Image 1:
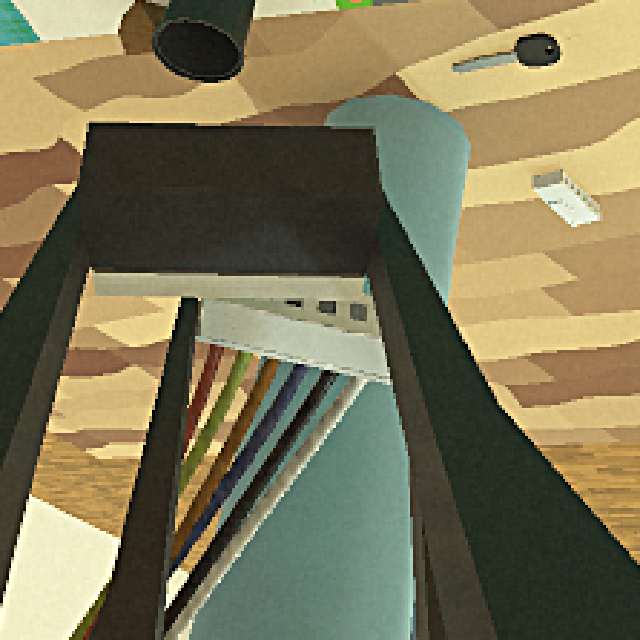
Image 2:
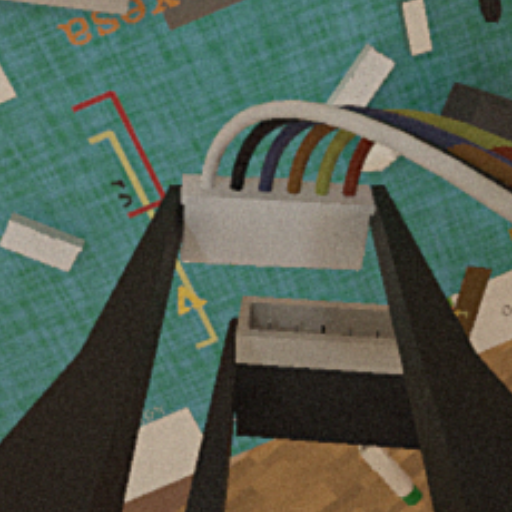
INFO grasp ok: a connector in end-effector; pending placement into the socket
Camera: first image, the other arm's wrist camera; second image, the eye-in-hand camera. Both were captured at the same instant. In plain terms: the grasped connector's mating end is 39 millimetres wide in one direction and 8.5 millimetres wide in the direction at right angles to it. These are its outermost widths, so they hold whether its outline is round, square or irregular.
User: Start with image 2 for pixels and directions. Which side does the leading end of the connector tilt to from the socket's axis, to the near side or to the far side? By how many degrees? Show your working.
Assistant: If it were straight, the connector would be seen about 55° from end-on
It's seen about 56° from end-on
Its back end leans 56 - 55 = 1° to the far side, so its leading end points to the near side
=> near side, 1°
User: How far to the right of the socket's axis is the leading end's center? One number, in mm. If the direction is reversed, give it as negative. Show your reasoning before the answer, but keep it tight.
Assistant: Leading end at (270, 255), socket at (337, 321)
Gap along the axis ≈ 15.2 mm
Pushed straight in, it lands at (269, 312)
Its miss has a component of 68.6 px left
Scale that way ≈ 4.47 px/mm
Offset = 68.6 / 4.47 = 15.3 mm
=> -15.3
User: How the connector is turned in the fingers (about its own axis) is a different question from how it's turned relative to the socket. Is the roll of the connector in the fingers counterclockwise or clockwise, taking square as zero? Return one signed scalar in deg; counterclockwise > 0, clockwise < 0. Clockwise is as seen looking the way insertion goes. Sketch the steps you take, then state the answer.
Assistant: Across its leading end, its midline runs from (180, 251) to (357, 259)
Square in the fingers, that would run from (181, 246) to (358, 264)
So it's rolled about 6° counterclockwise
=> +6
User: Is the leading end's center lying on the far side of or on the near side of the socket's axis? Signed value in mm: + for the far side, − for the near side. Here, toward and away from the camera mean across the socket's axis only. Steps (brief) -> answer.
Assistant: Image 2: leading end at (270, 255), socket at (337, 321)
Image 1: leading end at (310, 301), socket at (228, 262)
Let g be the gap along the axis, d the offset away from image 2's camera, and s the offset to the right in image 2
s ≈ -15.3 mm
In image 2 it looks 12.2 mm out along the axis: 0.78 g + 0.63 d + 0.04 s = 12.2
In image 1 it looks 6.6 mm out along the axis: 0.52 g - 0.86 d = 6.6
Solving: g = 15.2 mm, d = 1.5 mm
=> +1.5
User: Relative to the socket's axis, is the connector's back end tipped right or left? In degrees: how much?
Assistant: right, 5°
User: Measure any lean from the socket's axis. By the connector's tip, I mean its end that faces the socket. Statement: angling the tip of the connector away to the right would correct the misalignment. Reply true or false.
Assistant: true
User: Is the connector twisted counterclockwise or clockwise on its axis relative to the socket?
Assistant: counterclockwise
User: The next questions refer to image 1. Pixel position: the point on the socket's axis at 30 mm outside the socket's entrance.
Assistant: (226, 344)
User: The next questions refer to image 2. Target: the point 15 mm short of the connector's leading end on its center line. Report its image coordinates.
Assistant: (278, 195)
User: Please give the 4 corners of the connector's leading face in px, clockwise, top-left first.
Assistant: (181, 240), (353, 248), (361, 270), (180, 262)
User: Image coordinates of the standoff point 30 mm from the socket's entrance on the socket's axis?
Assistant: (345, 203)
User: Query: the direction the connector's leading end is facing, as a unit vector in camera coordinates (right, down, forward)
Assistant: [-0.11, 0.93, 0.35]
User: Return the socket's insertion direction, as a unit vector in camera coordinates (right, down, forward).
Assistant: [-0.02, 0.93, 0.36]
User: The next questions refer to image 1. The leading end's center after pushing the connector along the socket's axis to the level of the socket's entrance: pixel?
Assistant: (317, 257)
